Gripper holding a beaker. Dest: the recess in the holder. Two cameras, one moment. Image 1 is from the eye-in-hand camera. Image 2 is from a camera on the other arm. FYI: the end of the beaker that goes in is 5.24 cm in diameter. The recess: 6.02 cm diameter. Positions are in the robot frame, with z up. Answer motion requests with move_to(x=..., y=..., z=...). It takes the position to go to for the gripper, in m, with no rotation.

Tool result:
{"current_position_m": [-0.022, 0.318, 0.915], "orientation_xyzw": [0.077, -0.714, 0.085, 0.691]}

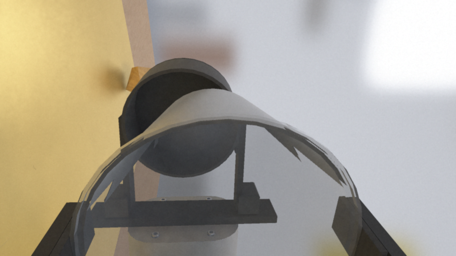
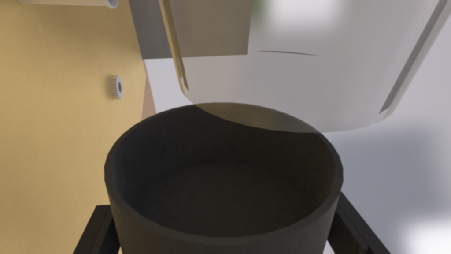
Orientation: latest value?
[0.077, -0.714, 0.085, 0.691]
